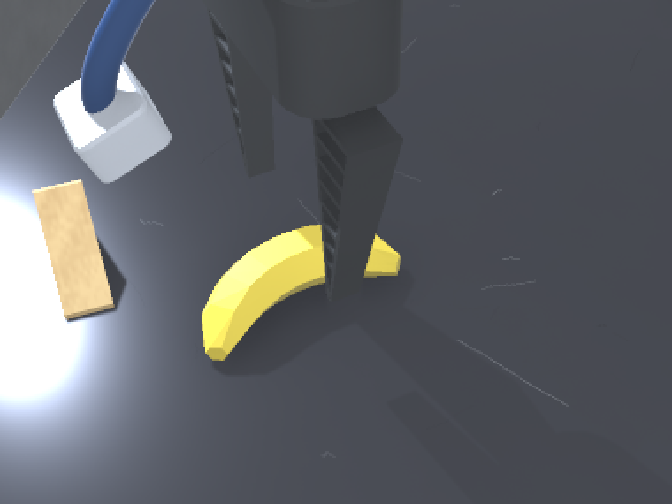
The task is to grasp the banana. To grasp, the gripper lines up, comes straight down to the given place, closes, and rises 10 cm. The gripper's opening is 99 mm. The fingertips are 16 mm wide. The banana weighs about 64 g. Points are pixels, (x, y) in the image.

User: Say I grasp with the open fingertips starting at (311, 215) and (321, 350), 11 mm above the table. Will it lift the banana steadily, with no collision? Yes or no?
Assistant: Yes
